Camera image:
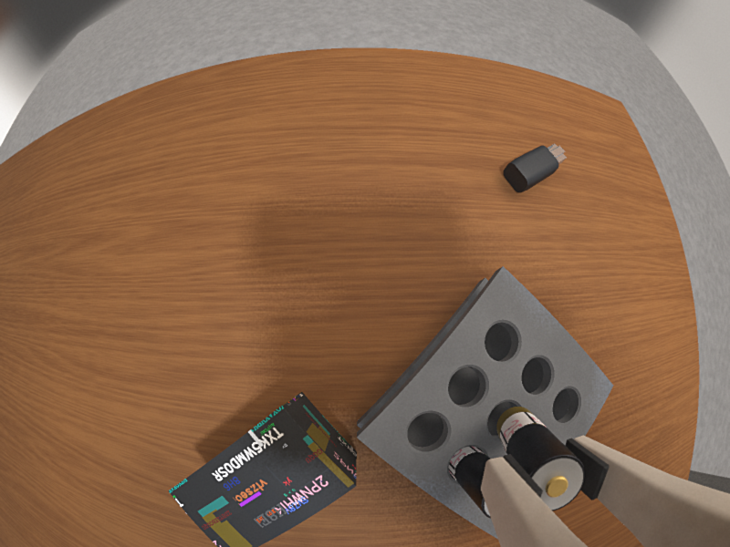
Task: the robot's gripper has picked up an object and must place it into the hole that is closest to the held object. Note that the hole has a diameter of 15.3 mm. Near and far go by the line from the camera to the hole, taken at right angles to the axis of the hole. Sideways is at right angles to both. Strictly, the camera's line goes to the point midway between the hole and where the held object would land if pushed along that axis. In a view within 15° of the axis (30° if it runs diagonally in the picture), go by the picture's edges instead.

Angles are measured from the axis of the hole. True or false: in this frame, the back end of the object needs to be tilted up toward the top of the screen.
True
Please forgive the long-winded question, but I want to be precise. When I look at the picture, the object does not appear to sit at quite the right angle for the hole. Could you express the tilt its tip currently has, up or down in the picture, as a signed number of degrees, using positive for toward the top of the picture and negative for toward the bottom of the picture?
+10°
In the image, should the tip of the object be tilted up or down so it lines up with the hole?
down
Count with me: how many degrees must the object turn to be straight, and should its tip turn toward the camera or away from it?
15 degrees, toward the camera.
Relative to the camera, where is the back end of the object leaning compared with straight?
Toward the camera
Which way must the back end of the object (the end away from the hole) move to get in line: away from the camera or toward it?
Away from the camera
